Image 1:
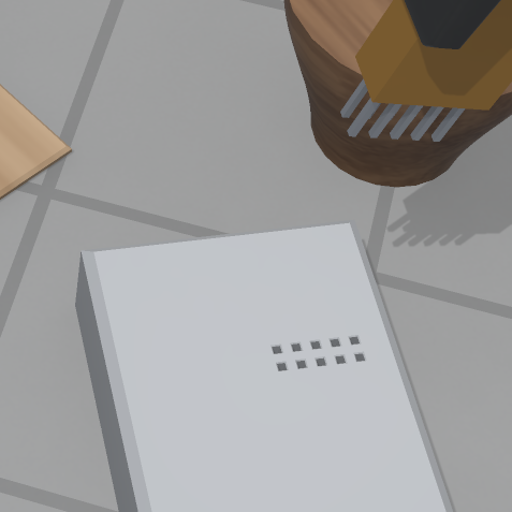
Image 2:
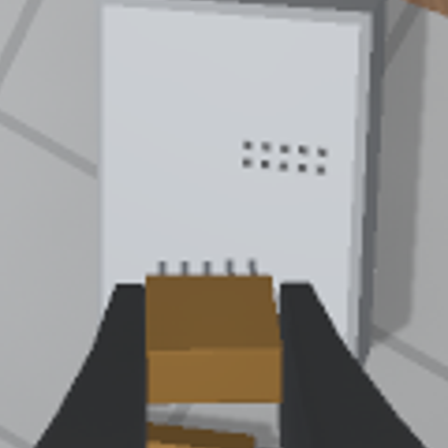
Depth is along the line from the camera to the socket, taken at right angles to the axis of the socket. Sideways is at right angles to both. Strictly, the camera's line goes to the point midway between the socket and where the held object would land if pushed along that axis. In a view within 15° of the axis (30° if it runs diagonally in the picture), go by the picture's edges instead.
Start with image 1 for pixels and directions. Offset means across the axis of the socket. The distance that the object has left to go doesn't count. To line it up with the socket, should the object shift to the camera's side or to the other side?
the camera's side
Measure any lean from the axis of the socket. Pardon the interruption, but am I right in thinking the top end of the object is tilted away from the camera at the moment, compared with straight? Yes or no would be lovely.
Yes
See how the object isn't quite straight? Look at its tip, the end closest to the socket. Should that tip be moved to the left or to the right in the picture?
Right
